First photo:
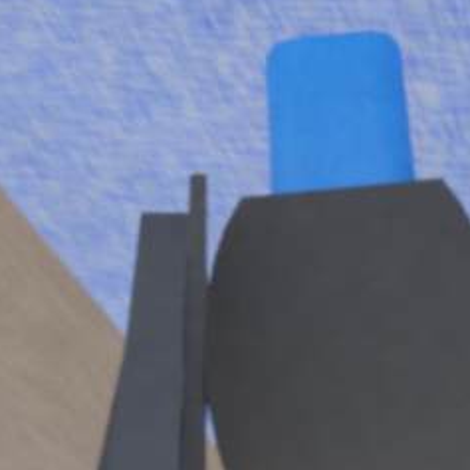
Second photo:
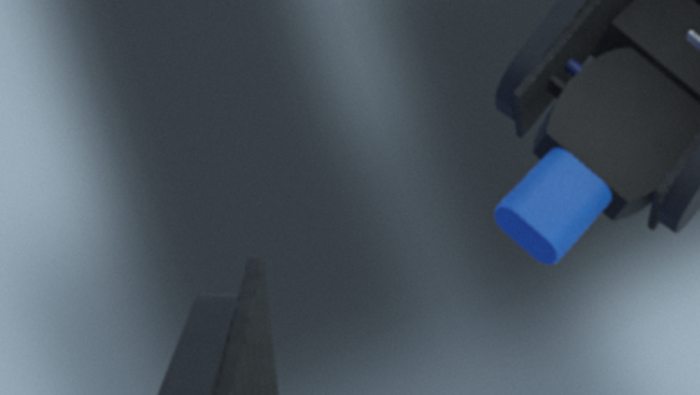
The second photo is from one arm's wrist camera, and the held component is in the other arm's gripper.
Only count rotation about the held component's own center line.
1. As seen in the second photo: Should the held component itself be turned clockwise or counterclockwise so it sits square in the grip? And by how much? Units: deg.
counterclockwise, 10°

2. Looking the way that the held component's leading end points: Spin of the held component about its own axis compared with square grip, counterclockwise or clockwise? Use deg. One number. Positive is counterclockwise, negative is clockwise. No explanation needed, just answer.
10

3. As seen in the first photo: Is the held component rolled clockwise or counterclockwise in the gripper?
counterclockwise

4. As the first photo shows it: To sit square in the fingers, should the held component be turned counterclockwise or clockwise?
clockwise
